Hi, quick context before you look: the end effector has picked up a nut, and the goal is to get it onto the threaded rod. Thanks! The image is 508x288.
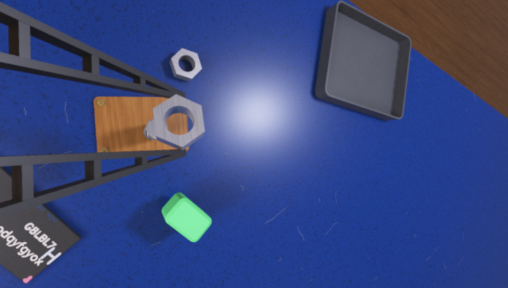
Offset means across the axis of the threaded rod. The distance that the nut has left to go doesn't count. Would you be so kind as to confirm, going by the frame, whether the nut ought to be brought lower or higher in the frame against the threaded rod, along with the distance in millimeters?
Higher, 2 mm

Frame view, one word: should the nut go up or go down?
up

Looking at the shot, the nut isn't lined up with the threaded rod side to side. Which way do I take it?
Left

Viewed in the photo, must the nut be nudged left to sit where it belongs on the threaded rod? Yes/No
Yes

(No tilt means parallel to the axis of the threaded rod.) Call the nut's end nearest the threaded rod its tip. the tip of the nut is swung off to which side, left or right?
right

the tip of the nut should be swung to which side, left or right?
left

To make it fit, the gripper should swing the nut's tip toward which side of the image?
Left

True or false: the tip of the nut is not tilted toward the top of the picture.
True

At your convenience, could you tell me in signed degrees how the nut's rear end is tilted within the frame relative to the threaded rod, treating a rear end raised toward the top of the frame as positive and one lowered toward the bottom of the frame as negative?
+10°

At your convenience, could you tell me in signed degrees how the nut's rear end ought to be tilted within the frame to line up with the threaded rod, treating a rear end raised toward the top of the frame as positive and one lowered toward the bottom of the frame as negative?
-10°
